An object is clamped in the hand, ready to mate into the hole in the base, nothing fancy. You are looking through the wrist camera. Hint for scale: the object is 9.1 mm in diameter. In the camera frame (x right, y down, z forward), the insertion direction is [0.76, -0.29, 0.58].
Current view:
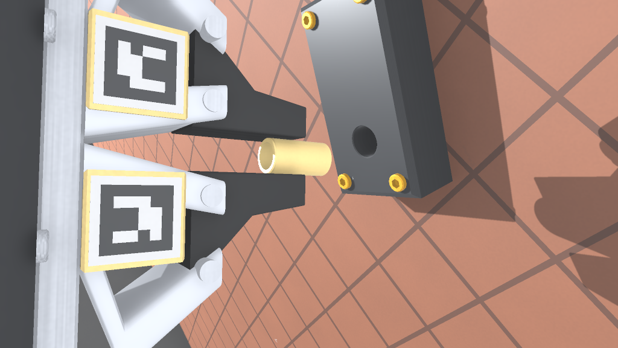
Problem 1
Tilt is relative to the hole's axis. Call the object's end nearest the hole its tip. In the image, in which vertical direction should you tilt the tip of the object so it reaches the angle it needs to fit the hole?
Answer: Up

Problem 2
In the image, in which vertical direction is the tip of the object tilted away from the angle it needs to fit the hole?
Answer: Down

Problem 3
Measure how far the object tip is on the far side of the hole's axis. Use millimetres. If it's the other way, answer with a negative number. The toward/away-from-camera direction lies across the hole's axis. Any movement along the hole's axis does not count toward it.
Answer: -2.9

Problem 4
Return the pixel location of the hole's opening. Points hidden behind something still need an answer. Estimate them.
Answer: (364, 141)

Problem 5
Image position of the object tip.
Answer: (321, 159)

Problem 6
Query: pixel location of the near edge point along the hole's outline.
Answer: (375, 137)

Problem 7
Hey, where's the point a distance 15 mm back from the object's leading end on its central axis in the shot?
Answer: (274, 156)

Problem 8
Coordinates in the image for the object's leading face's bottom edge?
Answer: (322, 175)

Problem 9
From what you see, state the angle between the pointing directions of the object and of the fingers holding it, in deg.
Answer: 0 deg

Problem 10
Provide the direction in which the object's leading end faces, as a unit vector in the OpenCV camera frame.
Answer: [0.81, 0.03, 0.58]

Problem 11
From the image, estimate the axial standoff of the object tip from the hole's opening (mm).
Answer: 20.7 mm

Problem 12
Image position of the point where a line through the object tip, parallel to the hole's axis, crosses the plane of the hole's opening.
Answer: (371, 141)
